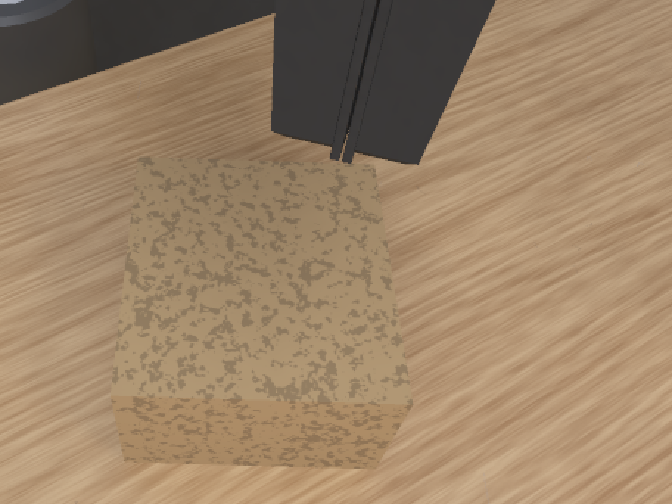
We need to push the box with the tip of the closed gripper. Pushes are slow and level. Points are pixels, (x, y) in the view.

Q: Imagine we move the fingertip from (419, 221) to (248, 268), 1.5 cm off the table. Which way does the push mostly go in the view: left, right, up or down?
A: left

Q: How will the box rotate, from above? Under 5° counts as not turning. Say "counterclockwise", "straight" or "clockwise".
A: counterclockwise
